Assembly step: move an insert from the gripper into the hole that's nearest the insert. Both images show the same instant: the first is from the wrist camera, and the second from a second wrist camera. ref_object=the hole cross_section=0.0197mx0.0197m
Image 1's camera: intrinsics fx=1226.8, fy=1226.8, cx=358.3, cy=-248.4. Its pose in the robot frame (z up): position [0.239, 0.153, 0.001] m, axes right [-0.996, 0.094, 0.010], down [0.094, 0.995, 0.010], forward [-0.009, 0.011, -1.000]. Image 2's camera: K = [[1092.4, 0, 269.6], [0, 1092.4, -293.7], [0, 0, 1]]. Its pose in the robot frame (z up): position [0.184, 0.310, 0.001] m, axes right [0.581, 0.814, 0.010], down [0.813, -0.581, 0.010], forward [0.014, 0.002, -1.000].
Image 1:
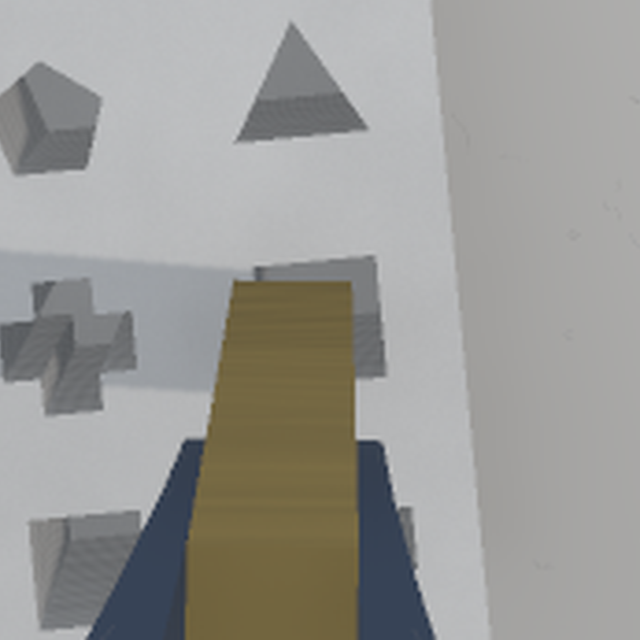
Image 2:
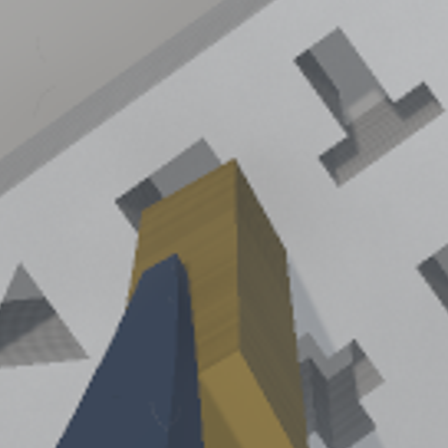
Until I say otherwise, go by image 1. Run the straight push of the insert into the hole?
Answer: No. Tilt the insert's back end 2.3° toward the viewer, pivoting on its tip. Twist it 6.5° anticlockwise, as seen from its back end. Shift the insert 4.4 mm to the right and 2.7 mm toward the viewer. Then slide it straight in.
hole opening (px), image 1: x=320, y=322
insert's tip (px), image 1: x=291, y=338
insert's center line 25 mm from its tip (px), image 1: x=285, y=433
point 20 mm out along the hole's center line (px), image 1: x=317, y=388
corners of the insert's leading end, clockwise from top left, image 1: x=233, y=280, x=352, y=281, x=349, y=396, x=231, y=395
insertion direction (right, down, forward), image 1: [-0.01, -0.01, 1.00]
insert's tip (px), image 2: x=214, y=230
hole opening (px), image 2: x=190, y=213
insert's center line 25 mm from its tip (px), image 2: x=212, y=303
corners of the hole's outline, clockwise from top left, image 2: x=113, y=201, x=203, y=137, x=266, y=225, x=177, y=289
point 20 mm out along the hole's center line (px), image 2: x=182, y=271
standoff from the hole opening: 0.6 mm
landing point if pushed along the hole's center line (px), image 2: x=214, y=228
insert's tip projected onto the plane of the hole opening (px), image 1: x=291, y=336
